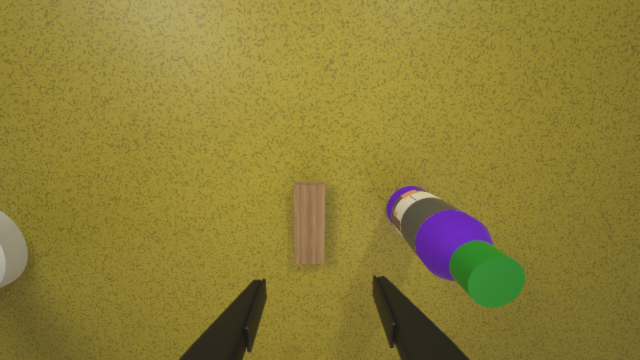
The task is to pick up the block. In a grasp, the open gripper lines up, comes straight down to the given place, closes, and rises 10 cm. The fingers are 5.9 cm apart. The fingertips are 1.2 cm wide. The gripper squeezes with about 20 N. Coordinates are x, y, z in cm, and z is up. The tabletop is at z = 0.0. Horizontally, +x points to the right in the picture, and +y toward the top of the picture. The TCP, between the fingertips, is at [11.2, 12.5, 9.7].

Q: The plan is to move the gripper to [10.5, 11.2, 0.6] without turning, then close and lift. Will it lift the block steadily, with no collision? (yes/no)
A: yes
